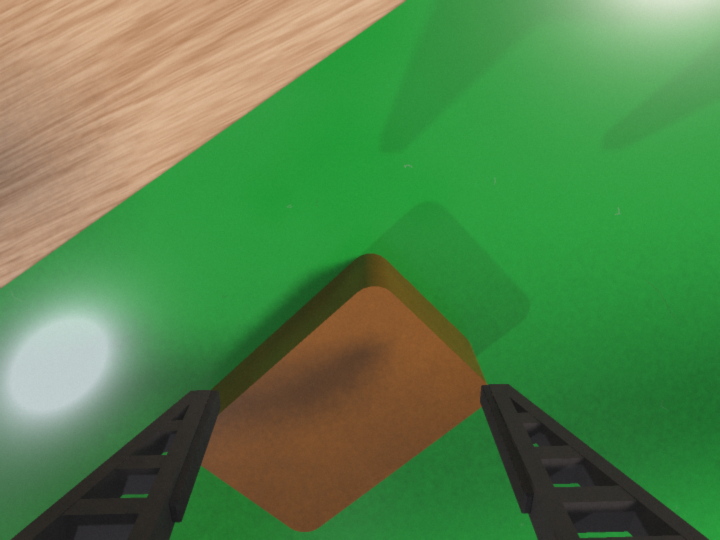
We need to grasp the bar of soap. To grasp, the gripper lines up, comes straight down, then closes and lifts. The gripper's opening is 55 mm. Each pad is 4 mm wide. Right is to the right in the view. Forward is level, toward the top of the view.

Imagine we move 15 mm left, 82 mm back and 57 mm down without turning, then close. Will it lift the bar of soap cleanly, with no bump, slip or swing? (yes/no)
no
